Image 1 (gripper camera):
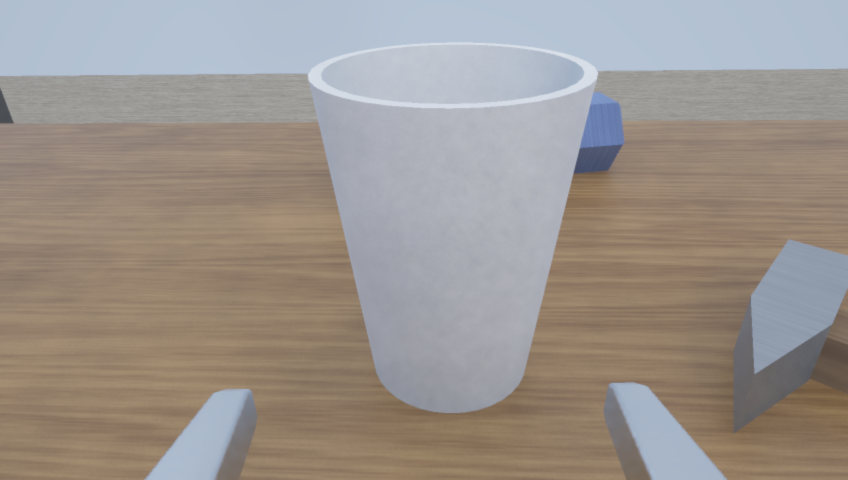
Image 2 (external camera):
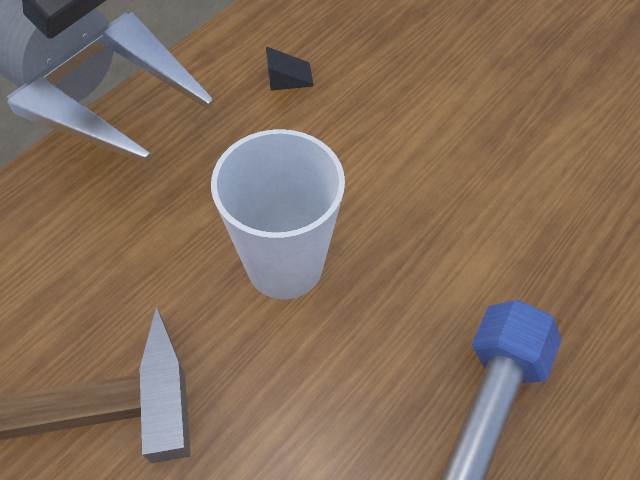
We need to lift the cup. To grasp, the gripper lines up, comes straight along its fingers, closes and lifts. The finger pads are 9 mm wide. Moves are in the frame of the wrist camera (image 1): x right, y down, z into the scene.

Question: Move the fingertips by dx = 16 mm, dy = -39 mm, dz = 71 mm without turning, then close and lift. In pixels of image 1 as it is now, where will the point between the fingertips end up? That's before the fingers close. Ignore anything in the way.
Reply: [481, 194]

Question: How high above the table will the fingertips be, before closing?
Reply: 74 mm

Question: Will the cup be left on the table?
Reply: Yes
